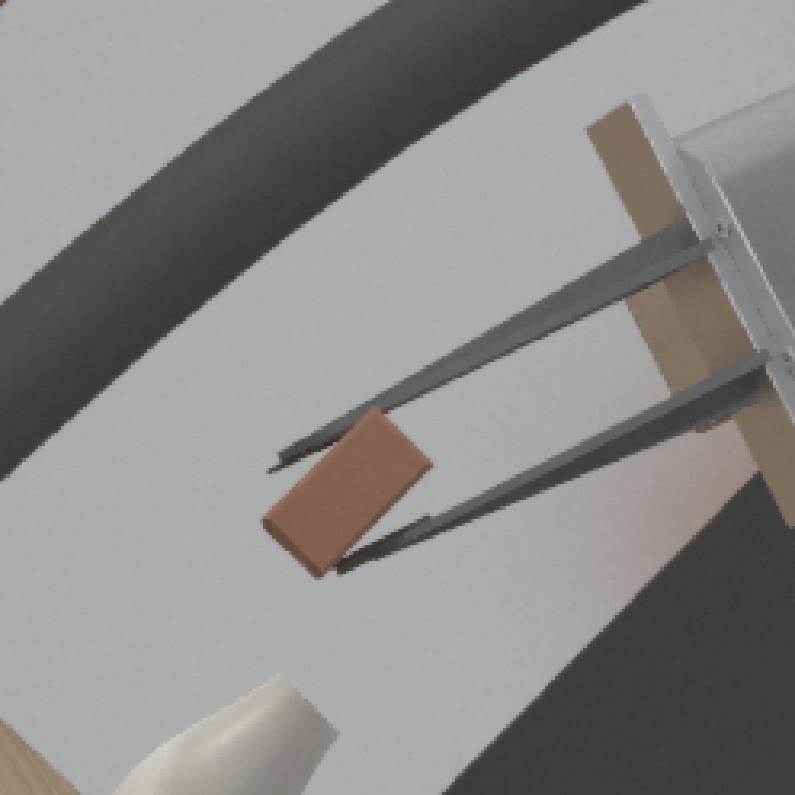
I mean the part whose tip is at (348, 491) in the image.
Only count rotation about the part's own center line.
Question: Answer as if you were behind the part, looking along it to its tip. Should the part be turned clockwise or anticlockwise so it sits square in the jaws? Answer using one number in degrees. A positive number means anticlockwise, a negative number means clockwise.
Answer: 18
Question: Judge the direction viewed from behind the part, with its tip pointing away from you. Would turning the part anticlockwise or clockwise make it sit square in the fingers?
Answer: anticlockwise
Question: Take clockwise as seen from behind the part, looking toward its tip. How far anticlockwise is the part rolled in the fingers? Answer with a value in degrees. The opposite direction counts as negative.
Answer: -18
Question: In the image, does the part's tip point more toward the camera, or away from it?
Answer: toward
